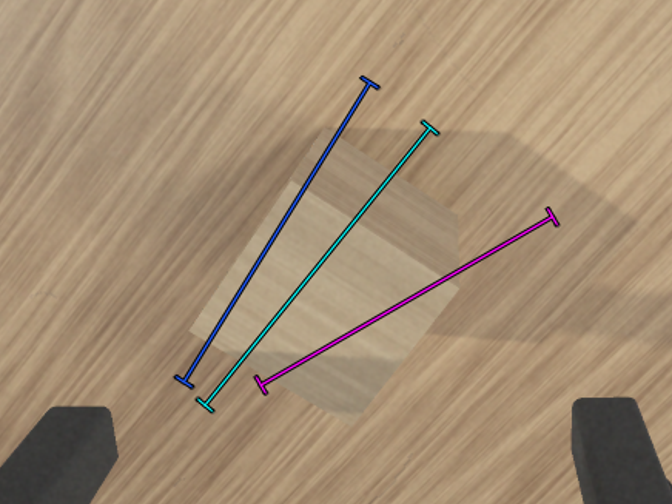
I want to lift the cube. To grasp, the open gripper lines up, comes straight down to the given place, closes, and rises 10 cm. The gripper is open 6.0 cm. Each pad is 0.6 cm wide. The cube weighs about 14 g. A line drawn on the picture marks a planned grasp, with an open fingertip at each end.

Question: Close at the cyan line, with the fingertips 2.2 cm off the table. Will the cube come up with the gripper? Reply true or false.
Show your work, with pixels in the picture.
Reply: Open fingertips: (205, 405) and (430, 127)
Way in: clear.
The fingers overlap it by 0.7 cm from their tips.
Width at the pads: 2.8 cm
Once gripped, the pads press on it head-on.
Weight: about 14 g
Center of mass: (337, 267), 0.4 cm horizontally from the middle of where it's gripped
The pads can hold that.
Answer: true
